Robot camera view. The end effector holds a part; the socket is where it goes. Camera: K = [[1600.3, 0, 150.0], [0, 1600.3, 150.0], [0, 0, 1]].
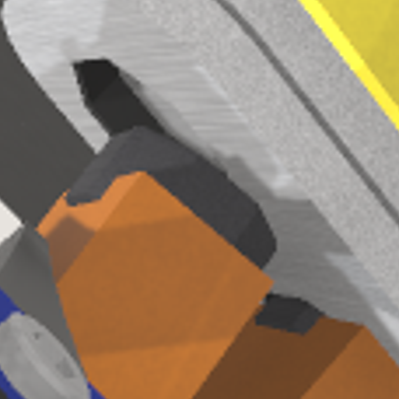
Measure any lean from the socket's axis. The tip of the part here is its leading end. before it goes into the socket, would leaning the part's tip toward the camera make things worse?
yes
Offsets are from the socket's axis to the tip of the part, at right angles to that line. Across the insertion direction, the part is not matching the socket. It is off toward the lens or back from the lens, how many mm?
Toward the lens, 2.4 mm.
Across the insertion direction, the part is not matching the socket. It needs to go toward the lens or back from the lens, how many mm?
Back from the lens, 2.4 mm.
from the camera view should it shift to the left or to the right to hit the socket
to the left
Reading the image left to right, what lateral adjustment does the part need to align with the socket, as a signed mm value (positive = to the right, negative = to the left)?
-7.3 mm
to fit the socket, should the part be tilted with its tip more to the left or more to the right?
right
